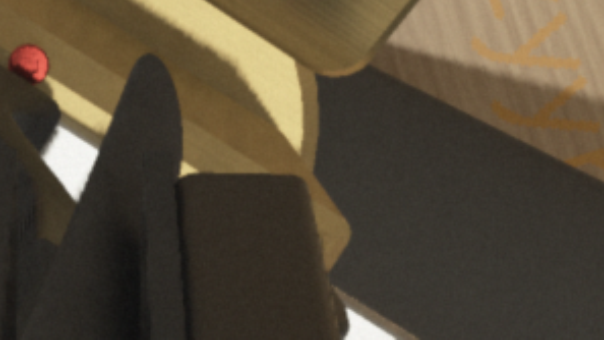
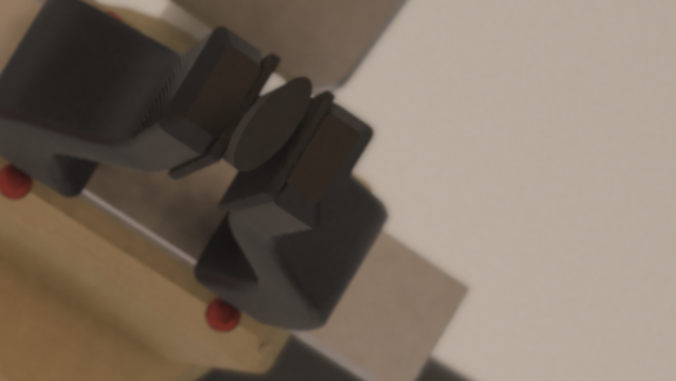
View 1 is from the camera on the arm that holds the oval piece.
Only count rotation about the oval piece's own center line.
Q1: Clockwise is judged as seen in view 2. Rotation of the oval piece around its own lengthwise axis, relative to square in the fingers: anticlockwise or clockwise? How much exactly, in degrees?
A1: clockwise, 4.4 degrees

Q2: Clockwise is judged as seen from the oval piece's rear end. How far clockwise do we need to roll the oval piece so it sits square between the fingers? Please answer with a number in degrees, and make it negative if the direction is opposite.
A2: 4.4

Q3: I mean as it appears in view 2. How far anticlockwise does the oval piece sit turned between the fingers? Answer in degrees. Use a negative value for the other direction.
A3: -4.4
